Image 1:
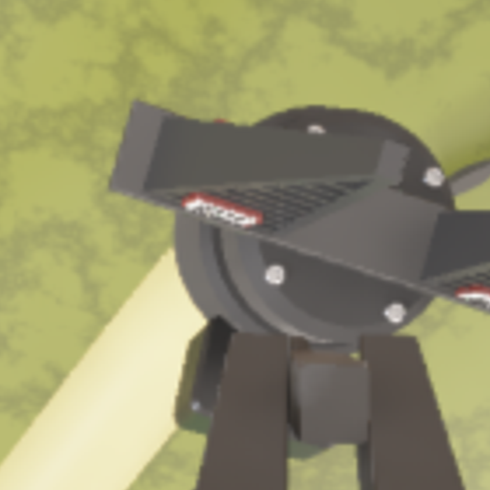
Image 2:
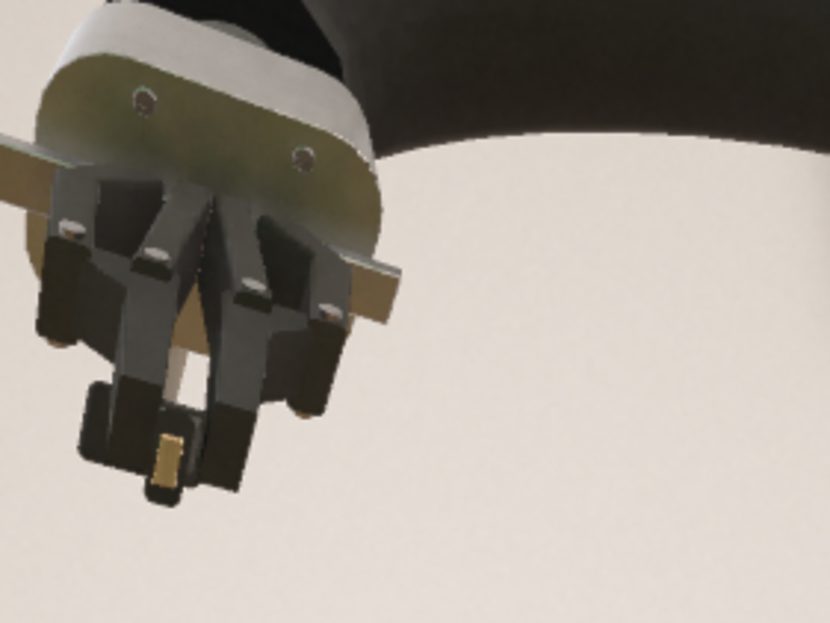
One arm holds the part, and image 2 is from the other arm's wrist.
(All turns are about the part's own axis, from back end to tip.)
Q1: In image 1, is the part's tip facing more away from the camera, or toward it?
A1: away
